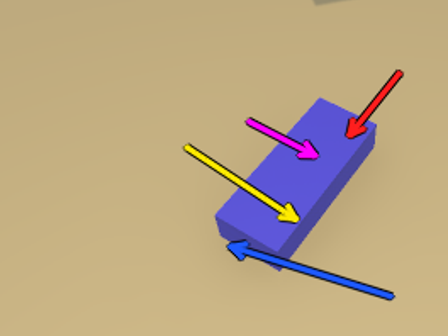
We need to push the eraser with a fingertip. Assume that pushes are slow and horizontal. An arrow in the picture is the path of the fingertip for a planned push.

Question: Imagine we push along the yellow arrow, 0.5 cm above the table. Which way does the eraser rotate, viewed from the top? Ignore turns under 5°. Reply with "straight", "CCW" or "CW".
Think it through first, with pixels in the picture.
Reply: The push goes from [187, 147] to [295, 219].
In the picture, it goes mostly right.
The center of mass is at [301, 178].
The push's line passes below the center of mass.
Pushing right, below the center of mass, turns it counterclockwise.
Answer: CCW
